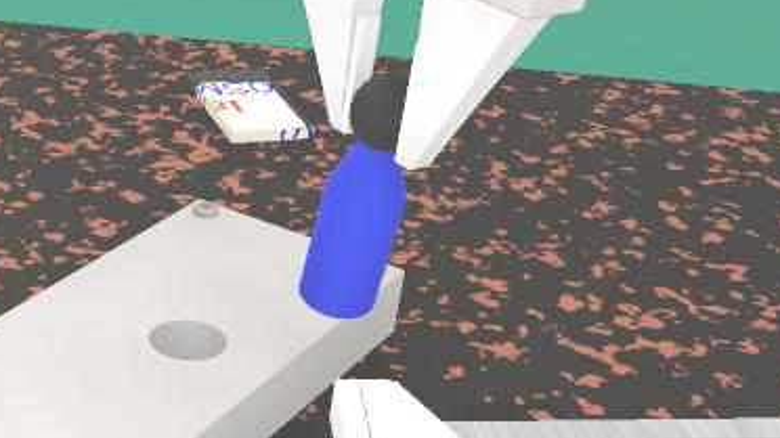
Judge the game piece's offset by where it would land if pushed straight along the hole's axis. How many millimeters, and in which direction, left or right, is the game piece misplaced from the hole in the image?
28.0 mm, right
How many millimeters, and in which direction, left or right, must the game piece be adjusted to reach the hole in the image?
28.0 mm, left
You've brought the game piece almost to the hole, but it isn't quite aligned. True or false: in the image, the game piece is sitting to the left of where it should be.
False
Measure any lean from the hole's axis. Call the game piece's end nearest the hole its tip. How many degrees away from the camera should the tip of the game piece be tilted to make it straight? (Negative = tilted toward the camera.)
-7°
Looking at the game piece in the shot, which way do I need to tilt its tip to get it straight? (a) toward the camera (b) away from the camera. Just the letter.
a
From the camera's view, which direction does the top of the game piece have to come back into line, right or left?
Left
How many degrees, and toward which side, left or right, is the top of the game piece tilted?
5 degrees, right
